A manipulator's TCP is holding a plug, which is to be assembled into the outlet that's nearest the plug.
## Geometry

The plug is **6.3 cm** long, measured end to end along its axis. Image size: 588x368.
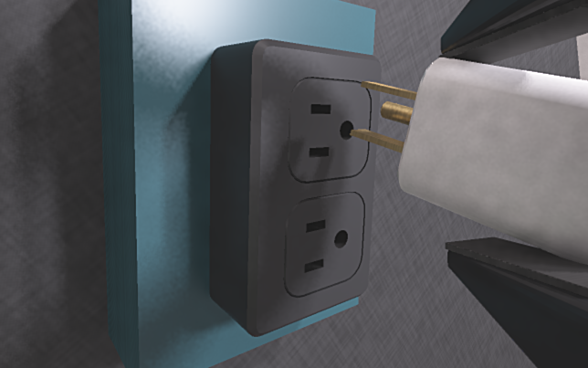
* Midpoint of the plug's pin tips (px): [372, 108]
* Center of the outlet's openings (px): [333, 130]
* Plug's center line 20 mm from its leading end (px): [440, 128]
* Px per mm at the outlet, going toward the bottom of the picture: 3.3
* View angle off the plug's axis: 58 deg
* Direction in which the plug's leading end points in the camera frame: [-0.73, -0.30, 0.62]
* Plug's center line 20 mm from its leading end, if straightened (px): [436, 112]
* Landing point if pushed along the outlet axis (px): [335, 106]
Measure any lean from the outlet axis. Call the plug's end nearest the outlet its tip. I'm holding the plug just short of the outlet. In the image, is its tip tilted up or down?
Up
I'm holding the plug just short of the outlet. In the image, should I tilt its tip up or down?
Down
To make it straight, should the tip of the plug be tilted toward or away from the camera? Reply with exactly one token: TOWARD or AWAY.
AWAY
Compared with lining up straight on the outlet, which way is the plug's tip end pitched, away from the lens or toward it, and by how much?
Toward the lens, 9°
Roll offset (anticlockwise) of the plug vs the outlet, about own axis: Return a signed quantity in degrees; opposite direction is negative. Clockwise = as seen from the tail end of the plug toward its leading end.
-1
